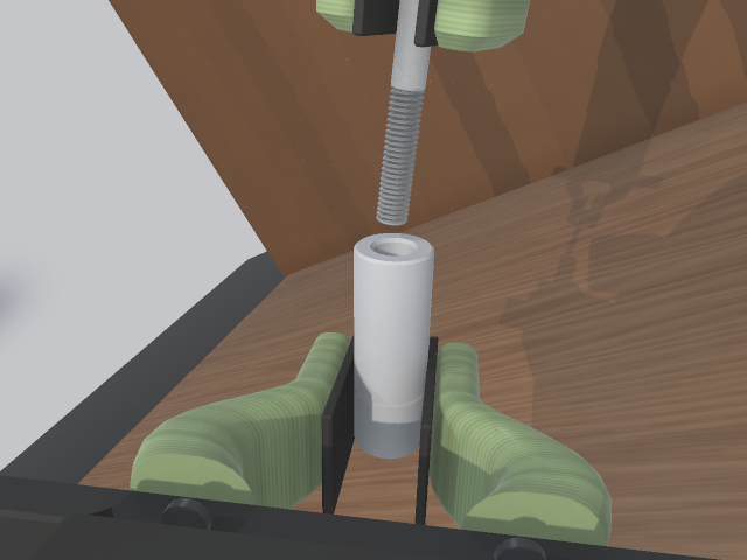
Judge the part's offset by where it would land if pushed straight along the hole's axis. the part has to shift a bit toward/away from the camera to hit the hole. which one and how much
toward, 4.2 mm
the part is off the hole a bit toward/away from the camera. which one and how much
away, 4.2 mm
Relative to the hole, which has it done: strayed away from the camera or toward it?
away
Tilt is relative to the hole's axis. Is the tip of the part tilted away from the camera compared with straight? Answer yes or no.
yes
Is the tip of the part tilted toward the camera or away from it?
away
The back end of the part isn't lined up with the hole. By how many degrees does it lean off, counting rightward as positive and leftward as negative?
+5°
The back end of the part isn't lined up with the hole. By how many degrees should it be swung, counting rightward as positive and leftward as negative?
-5°
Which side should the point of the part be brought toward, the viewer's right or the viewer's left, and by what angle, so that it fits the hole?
The viewer's right, 5°
